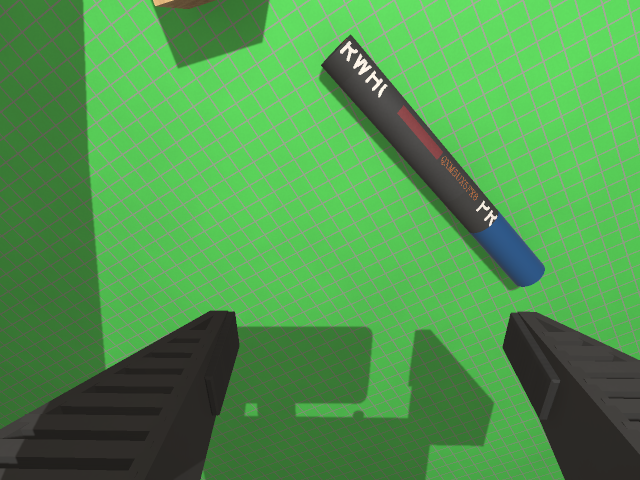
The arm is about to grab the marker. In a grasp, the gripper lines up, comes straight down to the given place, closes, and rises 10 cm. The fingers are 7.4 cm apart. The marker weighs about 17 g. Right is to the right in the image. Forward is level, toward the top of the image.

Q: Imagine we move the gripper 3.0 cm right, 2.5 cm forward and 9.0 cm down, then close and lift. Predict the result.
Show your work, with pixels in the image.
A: Open fingertips: (342, 152) and (512, 151)
Their height above the table: 0.5 cm
Way in: clear.
The fingers overlap it by 1.1 cm from their tips.
Width at the pads: 3.1 cm
Once gripped, the pads press on it head-on.
Weight: about 17 g
Center of mass: (443, 175), 1.4 cm horizontally from the middle of where it's gripped
The pads can hold that.
Answer: It's held firmly, and lifts cleanly.
